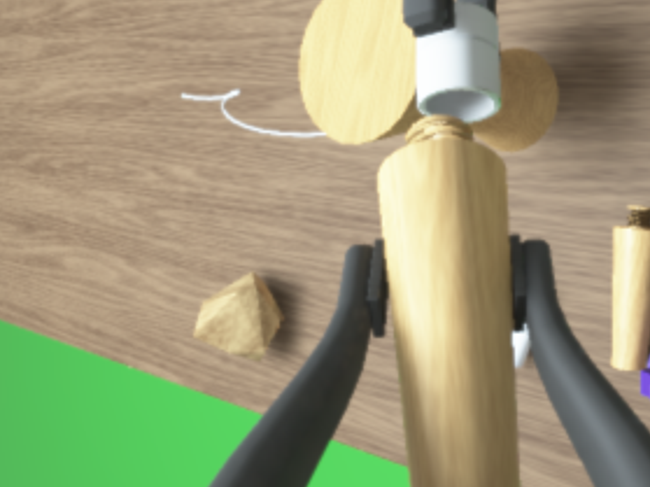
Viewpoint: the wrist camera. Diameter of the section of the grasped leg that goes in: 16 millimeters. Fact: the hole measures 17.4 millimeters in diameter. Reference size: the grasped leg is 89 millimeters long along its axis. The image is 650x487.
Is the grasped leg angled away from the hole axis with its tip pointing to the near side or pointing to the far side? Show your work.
If it were straight, the grasped leg would be seen about 66° from end-on
It's seen about 51° from end-on
Its tail end leans 66 - 51 = 15° to the near side, so its tip points to the far side
Answer: far side
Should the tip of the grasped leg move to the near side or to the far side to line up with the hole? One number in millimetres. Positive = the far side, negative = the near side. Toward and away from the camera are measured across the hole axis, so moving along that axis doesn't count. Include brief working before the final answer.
Tip at (439, 135), hole at (459, 106)
Gap along the axis ≈ 13.1 mm
Pushed straight in, it lands at (438, 84)
Its miss has a component of 22.3 px to the near side
Scale that way ≈ 1.86 px/mm
Offset = 22.3 / 1.86 = 12.0 mm
Answer: 12.0
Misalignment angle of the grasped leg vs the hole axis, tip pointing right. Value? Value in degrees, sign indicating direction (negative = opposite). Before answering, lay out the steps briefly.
Tip at (439, 135)
50 mm back along its center line: (454, 336)
If it were straight, that would be at (443, 355)
The difference has a component of 11.8 px right
At about 4.95 px/mm, that's 11.8 / 4.95 = 2.4 mm
Its tail end leans asin(2.4 / 50) = 3° that way, so its tip points left
Answer: -3
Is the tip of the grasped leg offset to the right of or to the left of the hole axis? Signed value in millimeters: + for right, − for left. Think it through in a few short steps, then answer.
Tip at (439, 135), hole at (459, 106)
Gap along the axis ≈ 13.1 mm
Pushed straight in, it lands at (438, 84)
Its miss has a component of 20.3 px left
Scale that way ≈ 4.13 px/mm
Offset = 20.3 / 4.13 = 4.9 mm
Answer: -4.9
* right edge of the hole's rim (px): (494, 105)
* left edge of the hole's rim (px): (424, 106)
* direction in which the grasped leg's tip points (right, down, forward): [-0.10, -0.84, 0.54]
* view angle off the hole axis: 64°
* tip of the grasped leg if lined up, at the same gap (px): (460, 155)
